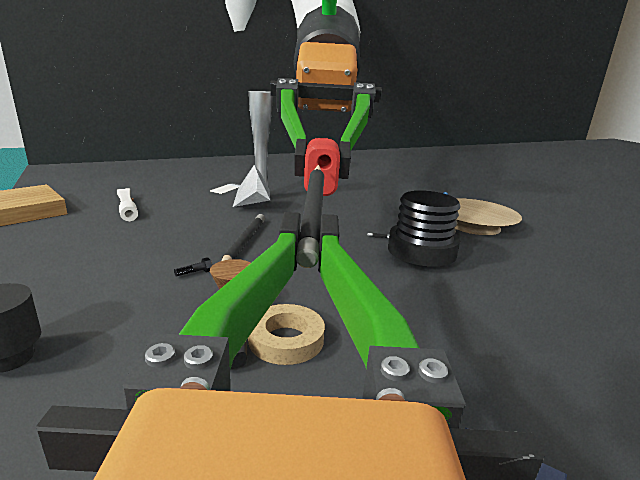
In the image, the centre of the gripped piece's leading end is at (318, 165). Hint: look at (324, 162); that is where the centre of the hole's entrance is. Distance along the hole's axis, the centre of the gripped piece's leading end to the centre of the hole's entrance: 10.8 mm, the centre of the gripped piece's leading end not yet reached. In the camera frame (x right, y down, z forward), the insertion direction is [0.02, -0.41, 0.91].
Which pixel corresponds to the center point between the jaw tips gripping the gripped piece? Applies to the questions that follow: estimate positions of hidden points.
(309, 232)
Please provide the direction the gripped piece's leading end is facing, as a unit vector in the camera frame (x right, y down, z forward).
[0.04, -0.47, 0.88]
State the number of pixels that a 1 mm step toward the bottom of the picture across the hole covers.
1.5
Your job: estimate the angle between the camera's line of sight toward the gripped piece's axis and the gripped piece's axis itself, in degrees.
17.9°
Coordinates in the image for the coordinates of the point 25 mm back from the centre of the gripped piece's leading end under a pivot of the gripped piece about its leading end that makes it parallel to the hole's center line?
(317, 176)
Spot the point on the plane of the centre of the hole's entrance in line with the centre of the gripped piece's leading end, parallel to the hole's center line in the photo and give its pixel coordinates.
(318, 161)
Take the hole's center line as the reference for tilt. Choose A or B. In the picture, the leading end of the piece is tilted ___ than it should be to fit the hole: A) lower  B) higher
B
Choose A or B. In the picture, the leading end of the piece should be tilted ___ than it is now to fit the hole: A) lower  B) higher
A
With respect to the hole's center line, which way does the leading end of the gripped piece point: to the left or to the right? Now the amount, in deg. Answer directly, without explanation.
Right, 1.2°
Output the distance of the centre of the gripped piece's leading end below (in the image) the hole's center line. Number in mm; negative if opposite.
-0.3
